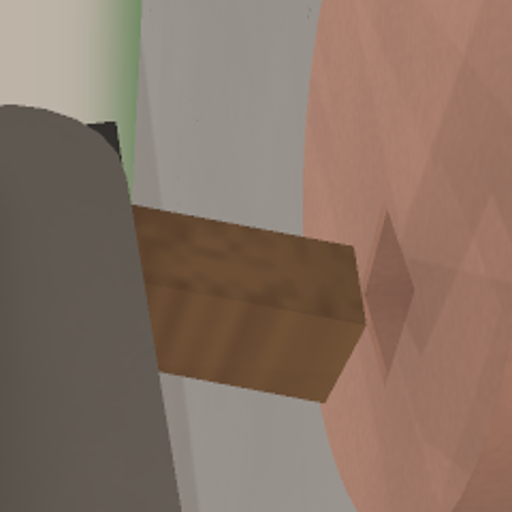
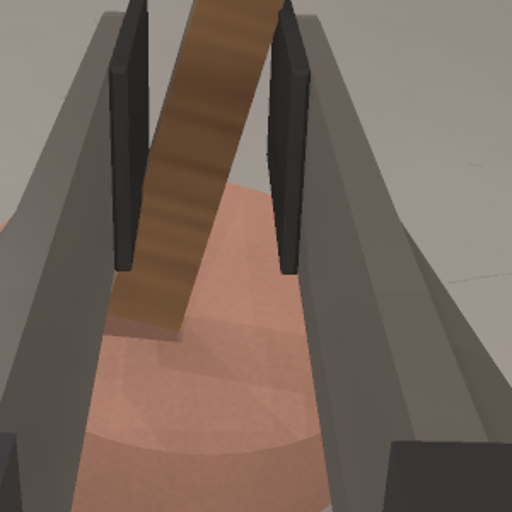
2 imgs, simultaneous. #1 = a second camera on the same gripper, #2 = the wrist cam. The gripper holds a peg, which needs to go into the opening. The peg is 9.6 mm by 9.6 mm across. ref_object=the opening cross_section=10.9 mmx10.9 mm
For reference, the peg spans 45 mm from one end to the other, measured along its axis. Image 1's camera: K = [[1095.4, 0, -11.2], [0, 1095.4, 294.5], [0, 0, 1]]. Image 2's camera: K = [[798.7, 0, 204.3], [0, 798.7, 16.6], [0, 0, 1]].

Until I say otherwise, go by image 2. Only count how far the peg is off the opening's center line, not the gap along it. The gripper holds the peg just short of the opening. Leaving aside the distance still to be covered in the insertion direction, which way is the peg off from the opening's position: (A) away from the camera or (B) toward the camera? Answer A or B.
B
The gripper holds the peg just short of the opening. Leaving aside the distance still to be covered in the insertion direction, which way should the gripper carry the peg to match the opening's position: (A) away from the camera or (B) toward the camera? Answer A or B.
A
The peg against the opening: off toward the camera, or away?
toward the camera
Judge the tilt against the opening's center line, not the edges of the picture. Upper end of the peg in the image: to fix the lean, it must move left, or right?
left
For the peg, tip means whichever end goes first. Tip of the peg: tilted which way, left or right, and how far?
10° to the left
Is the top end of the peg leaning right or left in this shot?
Right.
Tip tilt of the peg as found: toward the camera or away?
As found, the tip is tilted 5° toward the camera.
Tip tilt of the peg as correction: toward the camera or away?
As correction, the tip should be tilted 5° away from the camera.
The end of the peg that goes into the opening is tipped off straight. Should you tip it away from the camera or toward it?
away
